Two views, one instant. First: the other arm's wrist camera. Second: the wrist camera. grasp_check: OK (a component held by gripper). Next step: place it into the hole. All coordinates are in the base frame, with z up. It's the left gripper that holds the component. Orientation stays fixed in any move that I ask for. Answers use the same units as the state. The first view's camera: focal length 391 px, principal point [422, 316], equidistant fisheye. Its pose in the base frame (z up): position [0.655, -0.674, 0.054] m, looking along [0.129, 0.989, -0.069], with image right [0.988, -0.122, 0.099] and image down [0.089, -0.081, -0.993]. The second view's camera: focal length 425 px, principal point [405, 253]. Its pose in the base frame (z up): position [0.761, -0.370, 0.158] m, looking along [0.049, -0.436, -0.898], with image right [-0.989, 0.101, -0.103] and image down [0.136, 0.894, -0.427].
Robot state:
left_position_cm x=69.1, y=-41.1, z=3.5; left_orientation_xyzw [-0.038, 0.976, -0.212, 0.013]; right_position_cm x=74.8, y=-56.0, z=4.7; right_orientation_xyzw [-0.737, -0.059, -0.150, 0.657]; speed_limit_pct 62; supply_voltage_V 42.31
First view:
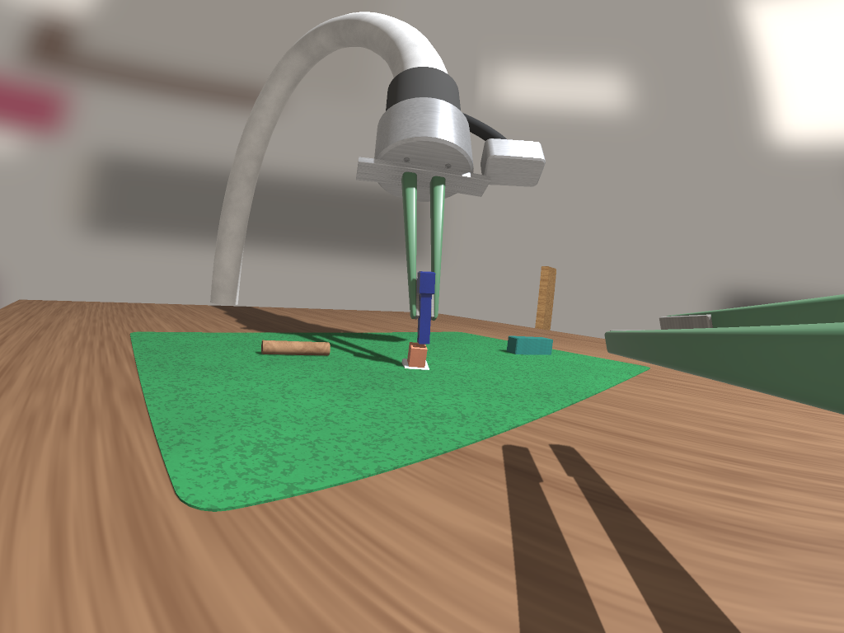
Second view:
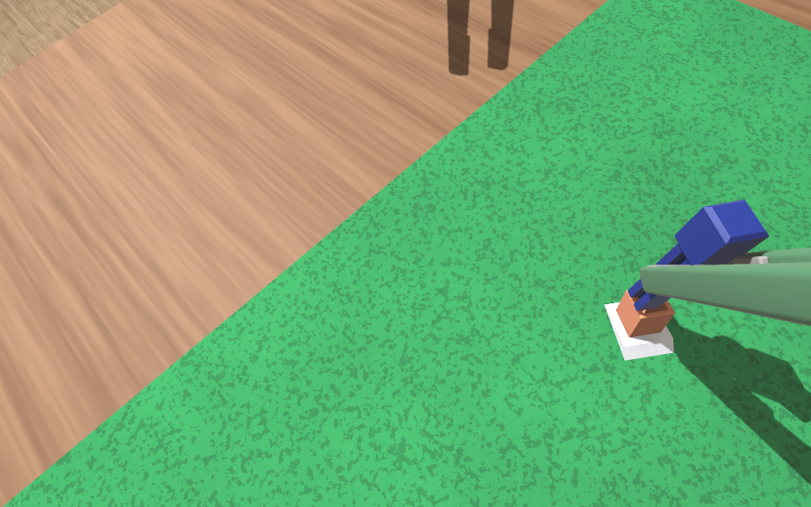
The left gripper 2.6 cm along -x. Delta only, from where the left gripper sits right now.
x=-2.6, y=0.0, z=0.0
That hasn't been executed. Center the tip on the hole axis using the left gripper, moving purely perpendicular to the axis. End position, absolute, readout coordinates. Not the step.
x=68.8, y=-41.1, z=3.5
